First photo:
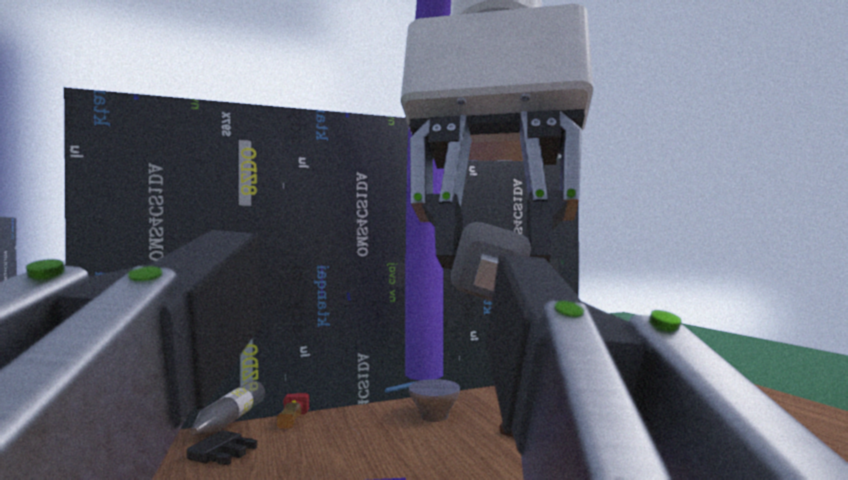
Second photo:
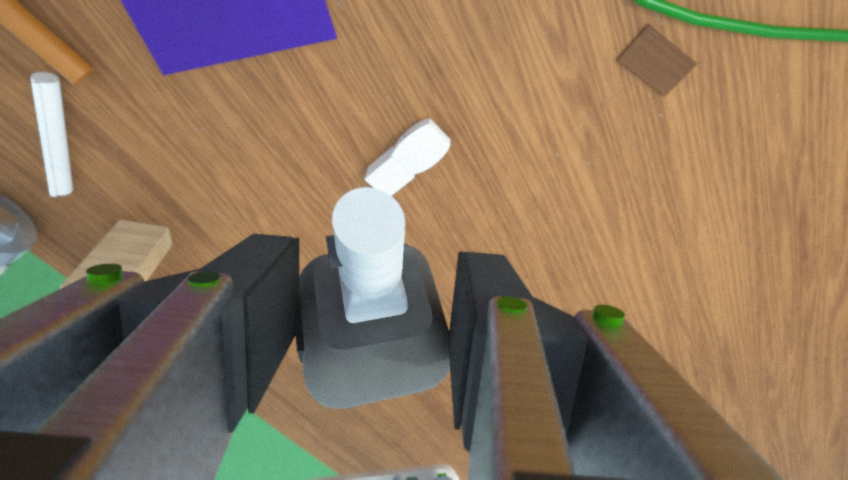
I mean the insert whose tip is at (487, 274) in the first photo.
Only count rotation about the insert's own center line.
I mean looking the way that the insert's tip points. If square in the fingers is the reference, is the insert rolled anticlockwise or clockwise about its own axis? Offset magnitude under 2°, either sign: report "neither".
anticlockwise

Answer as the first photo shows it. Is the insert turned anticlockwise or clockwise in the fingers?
clockwise
